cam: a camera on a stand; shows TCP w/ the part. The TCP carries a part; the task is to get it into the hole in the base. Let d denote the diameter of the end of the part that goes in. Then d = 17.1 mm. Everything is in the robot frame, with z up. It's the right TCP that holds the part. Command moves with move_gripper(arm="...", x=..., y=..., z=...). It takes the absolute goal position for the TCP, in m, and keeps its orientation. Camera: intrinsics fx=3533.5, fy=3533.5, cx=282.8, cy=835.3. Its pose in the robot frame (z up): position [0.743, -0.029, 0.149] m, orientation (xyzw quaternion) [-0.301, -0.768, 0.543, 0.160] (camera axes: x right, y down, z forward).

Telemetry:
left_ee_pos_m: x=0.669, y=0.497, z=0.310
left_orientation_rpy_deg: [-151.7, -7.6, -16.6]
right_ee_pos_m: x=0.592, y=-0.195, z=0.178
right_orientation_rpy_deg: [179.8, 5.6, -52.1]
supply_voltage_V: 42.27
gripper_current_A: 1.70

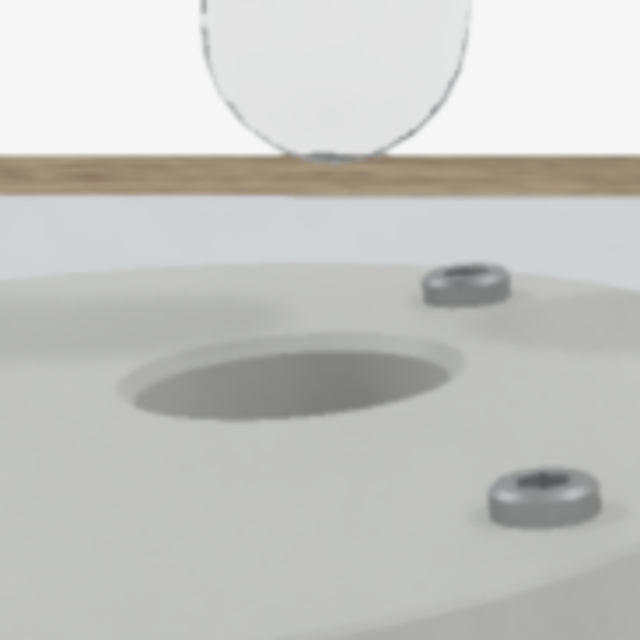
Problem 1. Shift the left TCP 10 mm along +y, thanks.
move_gripper(arm="left", x=0.669, y=0.507, z=0.310)
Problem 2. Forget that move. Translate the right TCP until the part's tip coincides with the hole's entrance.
move_gripper(arm="right", x=0.603, y=-0.186, z=0.168)
